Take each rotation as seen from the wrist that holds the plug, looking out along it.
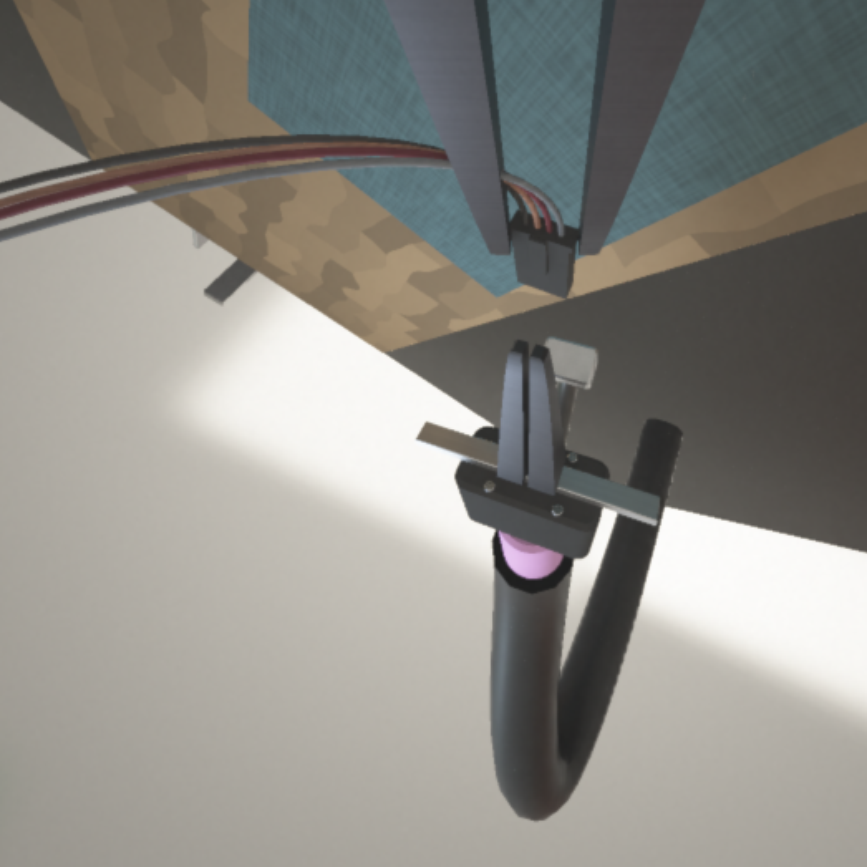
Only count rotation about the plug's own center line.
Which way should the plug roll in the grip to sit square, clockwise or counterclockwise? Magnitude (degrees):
Counterclockwise, 23°
